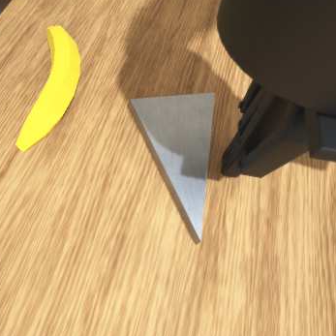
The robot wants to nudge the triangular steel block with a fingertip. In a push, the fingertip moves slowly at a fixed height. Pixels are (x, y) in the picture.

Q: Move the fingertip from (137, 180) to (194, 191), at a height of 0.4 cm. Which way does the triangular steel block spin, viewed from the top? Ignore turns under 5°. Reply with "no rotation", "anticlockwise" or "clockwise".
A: anticlockwise
